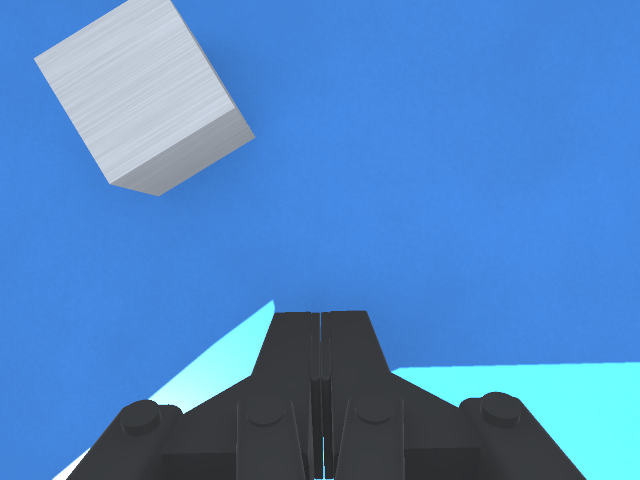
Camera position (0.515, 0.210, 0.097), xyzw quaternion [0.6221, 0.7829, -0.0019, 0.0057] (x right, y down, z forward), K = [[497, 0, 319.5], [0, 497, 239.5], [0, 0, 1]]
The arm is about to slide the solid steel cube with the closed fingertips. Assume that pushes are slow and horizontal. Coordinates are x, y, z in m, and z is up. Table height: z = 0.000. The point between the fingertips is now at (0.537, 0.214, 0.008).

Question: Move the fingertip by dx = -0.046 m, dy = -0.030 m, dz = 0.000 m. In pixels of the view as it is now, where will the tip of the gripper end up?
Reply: (216, 73)

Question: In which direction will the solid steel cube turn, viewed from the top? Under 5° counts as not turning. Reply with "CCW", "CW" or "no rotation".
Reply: CCW

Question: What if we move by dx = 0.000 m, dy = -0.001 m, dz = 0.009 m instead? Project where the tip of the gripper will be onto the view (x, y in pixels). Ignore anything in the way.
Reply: (314, 370)
